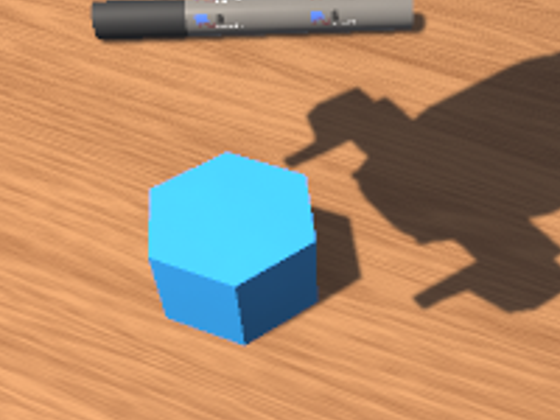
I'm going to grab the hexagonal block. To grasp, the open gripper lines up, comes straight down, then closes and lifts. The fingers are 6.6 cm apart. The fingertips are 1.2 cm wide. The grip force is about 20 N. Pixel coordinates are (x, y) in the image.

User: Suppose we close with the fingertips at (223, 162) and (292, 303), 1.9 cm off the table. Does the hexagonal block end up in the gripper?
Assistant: Yes
